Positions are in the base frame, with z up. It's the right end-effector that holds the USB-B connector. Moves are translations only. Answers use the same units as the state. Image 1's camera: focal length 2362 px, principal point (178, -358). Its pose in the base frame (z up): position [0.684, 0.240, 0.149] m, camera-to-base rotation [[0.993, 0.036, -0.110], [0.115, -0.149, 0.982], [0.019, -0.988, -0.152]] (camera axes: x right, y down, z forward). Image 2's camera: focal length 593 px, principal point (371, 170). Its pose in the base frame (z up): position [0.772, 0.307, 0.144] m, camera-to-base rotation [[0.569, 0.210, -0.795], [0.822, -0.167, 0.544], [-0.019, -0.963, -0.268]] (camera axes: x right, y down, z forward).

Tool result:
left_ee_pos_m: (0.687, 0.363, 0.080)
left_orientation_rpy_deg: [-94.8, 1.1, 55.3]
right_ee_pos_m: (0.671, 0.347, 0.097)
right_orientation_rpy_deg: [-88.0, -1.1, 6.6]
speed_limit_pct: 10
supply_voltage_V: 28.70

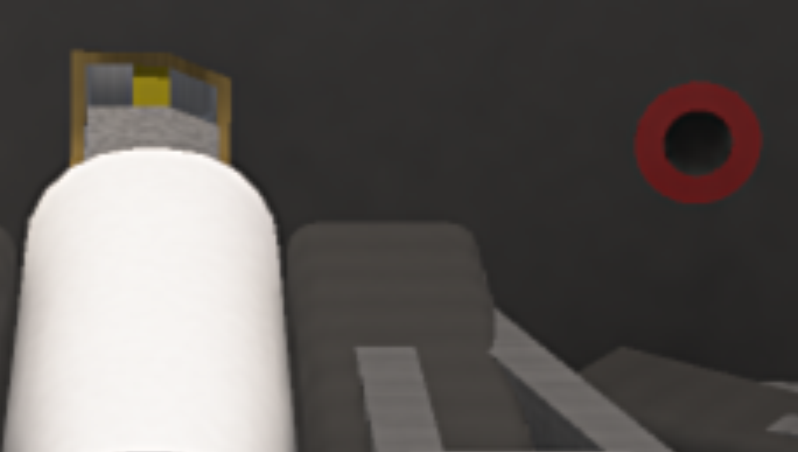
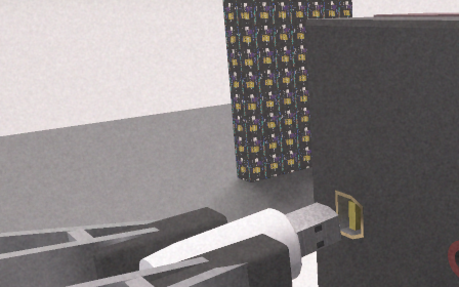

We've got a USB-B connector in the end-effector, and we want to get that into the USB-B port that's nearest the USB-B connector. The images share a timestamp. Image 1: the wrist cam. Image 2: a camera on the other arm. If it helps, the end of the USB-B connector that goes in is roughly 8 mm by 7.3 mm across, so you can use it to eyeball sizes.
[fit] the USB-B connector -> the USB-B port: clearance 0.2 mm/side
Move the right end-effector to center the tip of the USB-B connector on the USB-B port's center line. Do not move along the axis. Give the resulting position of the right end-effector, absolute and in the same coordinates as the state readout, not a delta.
(0.671, 0.347, 0.097)

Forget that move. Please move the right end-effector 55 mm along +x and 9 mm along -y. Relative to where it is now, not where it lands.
(0.055, -0.009, 0.000)
